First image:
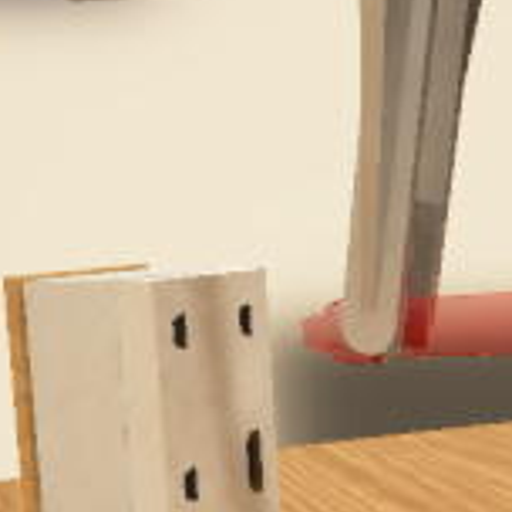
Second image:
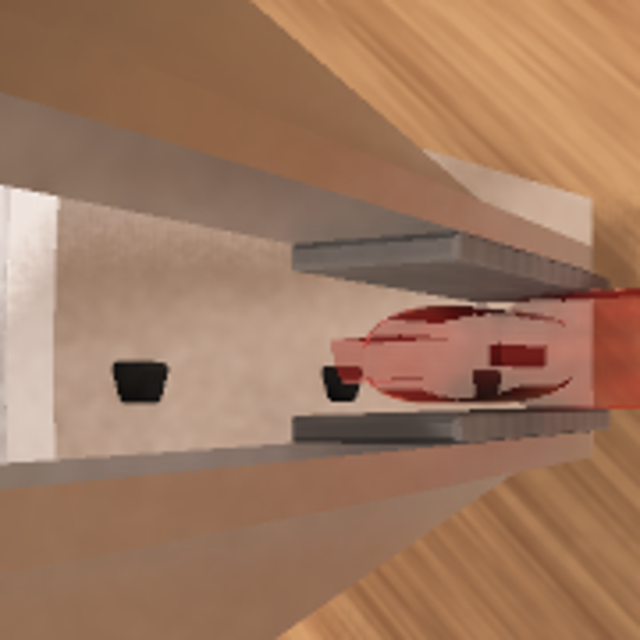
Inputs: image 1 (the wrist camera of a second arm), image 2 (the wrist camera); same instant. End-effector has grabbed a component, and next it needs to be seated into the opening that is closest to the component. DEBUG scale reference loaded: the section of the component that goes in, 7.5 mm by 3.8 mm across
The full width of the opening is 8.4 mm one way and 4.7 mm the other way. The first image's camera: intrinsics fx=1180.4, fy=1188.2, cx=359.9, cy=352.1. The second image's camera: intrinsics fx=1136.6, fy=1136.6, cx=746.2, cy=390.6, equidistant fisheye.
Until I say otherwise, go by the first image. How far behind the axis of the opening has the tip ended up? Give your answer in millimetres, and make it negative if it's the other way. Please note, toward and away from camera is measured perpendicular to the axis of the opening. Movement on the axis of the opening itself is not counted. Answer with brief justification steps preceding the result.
The first image: tip at (307, 332), opening at (179, 332)
The second image: tip at (356, 361), opening at (140, 382)
Let g be the gap along the axis, d the offset away from the first image's camera, and s the offset downward in the first image
s ≈ -0.1 mm
In the first image it looks 26.6 mm out along the axis: 0.78 g + 0.63 d = 26.6
In the second image it looks -1.4 mm across the axis (down is positive): -0.99 d + 0.14 s = -1.4
Solving: g = 33.0 mm, d = 1.4 mm
Answer: 1.4

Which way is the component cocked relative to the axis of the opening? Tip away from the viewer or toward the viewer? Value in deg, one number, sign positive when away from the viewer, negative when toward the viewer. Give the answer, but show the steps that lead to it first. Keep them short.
Tip at (307, 332)
30 mm back along its center line: (434, 326)
If it were straight, that would be at (434, 332)
The difference has a component of 0.0 px away from the viewer
At about 2.25 px/mm, that's 0.0 / 2.25 = 0.0 mm
Its tail end leans asin(0.0 / 30) = 0° that way
Answer: 0

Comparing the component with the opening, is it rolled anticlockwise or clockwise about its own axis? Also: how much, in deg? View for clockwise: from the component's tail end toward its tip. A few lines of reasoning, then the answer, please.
Across its tip, its midline runs from (305, 314) to (308, 349)
Matched to the opening, that would run from (305, 314) to (308, 349)
So it's rolled about 0°
Answer: 0°
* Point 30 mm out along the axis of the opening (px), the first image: (291, 332)
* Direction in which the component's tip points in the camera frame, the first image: [-0.87, 0.03, 0.50]
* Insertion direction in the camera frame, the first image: [-0.87, -0.01, 0.50]
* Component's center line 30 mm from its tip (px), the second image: (636, 349)
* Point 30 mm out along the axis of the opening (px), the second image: (333, 377)
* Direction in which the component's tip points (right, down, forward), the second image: [-0.92, 0.02, 0.40]
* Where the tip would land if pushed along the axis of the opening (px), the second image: (141, 369)
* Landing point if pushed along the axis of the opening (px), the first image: (183, 331)
